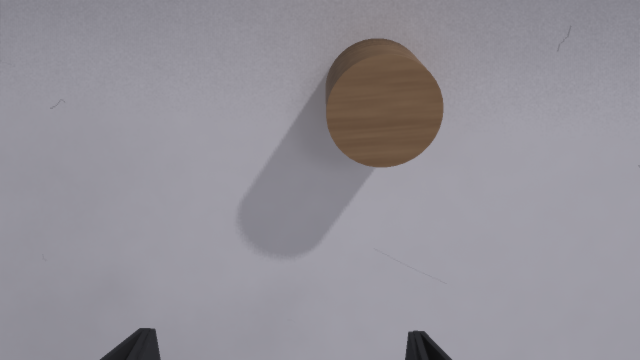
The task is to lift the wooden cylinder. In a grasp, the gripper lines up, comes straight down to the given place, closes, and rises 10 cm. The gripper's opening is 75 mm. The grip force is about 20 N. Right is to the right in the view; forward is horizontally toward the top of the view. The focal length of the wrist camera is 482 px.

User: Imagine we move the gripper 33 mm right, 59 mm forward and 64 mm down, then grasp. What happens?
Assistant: It's held firmly, and lifts cleanly.

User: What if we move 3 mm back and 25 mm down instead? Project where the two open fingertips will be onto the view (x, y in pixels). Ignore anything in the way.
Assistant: (181, 302) and (393, 304)

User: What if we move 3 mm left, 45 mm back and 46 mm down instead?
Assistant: (199, 348) and (373, 350)

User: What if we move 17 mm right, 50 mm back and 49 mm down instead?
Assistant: (248, 350) and (418, 352)

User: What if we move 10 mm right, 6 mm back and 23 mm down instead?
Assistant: (211, 311) and (423, 314)
